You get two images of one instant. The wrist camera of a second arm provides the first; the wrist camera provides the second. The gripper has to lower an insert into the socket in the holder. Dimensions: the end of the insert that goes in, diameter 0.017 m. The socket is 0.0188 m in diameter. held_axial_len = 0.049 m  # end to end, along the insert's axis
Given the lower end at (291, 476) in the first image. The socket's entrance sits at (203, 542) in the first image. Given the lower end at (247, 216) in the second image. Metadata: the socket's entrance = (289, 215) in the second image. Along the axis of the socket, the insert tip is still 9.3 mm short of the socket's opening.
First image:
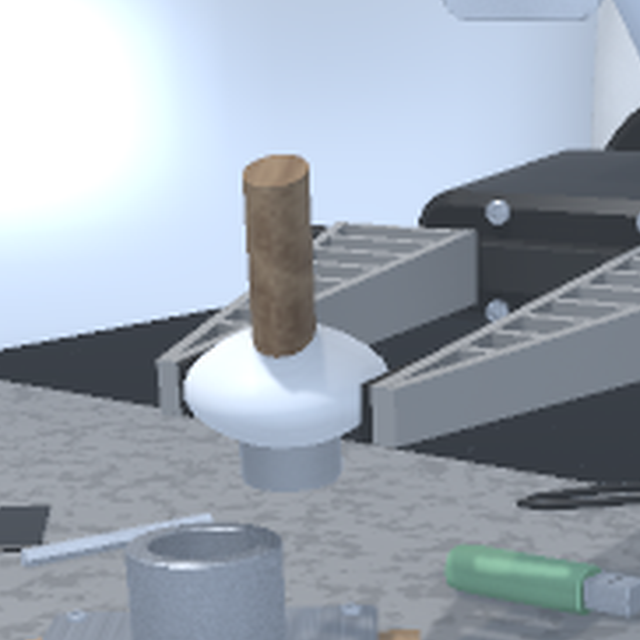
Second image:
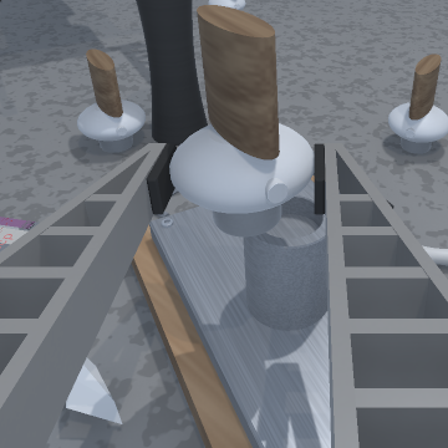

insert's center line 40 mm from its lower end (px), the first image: (279, 231)
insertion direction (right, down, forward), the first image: [0.04, 0.92, 0.40]
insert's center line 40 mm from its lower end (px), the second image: (236, 62)
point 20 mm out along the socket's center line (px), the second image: (289, 155)
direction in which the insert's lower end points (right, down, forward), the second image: [0.00, 0.88, 0.47]
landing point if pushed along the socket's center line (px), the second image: (249, 245)
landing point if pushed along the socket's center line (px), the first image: (294, 530)
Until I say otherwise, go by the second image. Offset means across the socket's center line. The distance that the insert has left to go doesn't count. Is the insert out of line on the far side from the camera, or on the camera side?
On the camera side, 12 mm.
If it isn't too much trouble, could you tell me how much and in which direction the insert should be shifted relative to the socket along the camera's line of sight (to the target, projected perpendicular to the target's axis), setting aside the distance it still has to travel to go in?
12 mm away from the camera
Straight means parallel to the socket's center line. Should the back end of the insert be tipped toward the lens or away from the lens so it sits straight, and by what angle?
Toward the lens, 4°
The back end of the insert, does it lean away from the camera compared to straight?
Yes
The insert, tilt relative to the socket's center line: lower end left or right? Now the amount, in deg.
right, 2 degrees
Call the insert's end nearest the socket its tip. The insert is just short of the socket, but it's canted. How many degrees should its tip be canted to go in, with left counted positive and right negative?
+2°
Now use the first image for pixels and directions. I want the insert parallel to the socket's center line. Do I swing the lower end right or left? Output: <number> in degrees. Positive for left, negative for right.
1
